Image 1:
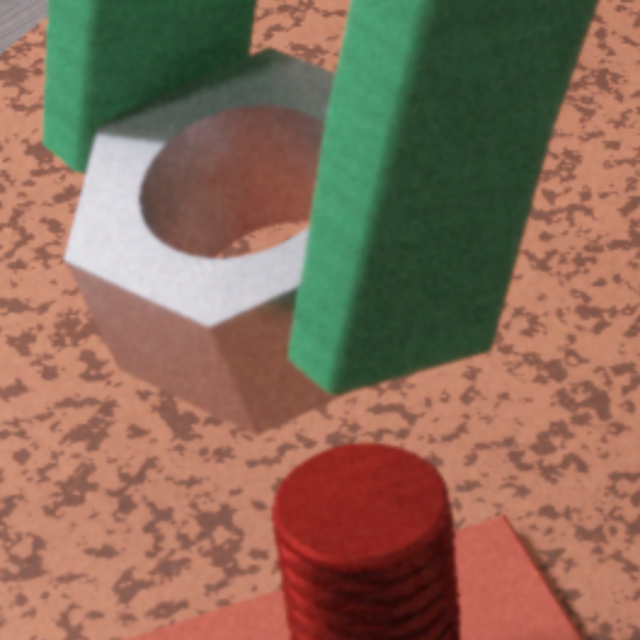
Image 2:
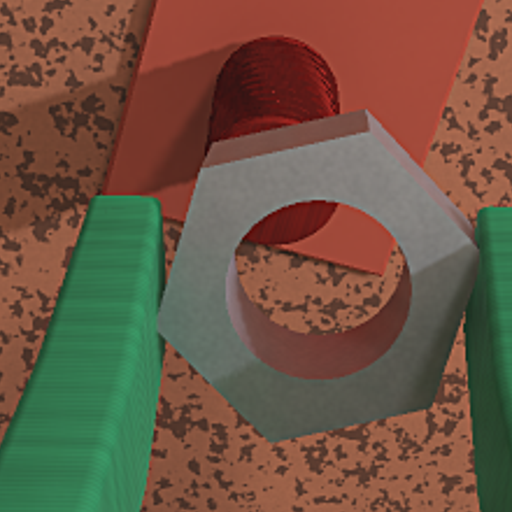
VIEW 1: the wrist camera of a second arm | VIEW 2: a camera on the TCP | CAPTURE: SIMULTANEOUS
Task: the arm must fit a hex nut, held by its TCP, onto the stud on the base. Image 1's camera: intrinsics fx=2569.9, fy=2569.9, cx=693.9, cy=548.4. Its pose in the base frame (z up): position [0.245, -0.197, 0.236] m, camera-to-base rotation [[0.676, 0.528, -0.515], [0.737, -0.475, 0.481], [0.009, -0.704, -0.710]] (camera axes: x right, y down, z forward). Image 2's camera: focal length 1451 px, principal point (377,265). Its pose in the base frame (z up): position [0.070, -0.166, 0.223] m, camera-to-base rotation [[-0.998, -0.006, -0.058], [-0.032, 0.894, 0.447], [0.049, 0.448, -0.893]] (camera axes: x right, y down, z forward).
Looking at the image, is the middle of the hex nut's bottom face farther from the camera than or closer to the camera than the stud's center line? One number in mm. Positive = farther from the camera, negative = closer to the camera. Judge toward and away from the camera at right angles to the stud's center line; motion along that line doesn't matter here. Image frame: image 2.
-2.3

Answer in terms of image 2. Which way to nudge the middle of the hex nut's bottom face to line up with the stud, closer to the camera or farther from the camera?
Farther

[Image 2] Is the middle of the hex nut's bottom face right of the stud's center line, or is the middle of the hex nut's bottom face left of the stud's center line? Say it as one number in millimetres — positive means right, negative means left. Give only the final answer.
+6.0

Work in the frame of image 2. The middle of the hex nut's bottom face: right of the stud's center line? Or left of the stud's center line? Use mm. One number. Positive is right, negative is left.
+6.0
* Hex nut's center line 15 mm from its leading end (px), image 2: (318,286)
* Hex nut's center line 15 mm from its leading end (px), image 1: (246,194)
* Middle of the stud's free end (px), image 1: (360,499)
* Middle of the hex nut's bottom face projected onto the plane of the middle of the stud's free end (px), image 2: (317,169)
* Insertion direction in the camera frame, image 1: [-0.01, 0.70, 0.71]
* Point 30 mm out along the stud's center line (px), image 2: (269,284)
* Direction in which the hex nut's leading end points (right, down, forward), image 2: [-0.03, -0.25, 0.97]
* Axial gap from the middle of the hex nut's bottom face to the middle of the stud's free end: 26.4 mm
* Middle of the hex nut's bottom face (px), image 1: (285,295)
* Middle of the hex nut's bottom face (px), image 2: (319,254)

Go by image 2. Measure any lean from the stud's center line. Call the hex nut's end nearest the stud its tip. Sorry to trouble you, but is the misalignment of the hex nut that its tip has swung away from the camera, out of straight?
Yes
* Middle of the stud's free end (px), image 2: (273,184)
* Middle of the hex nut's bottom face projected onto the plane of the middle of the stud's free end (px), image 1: (310,480)
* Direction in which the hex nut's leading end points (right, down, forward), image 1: [0.13, 0.58, 0.81]

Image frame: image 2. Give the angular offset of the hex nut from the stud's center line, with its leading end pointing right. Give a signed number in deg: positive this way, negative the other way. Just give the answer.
+1
